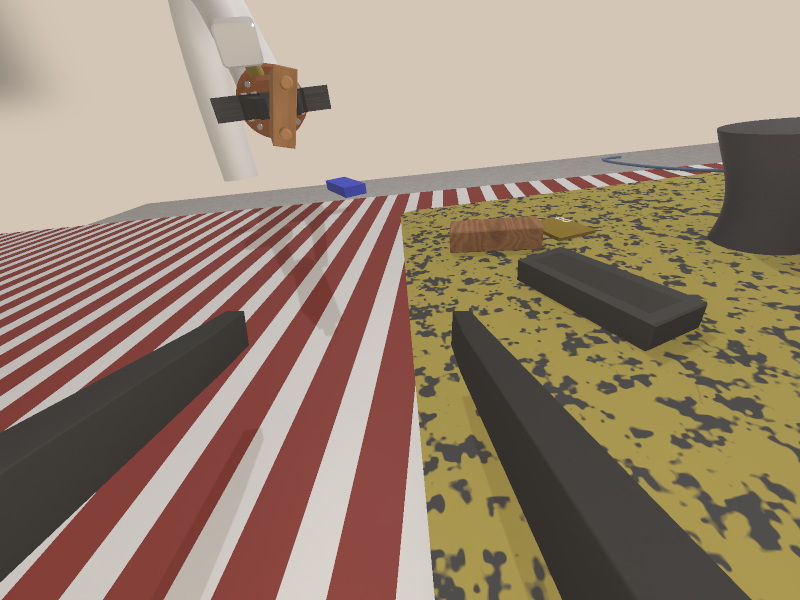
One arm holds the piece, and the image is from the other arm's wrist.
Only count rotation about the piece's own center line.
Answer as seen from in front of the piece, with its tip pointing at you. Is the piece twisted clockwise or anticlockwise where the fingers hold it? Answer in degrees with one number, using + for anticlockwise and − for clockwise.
-16
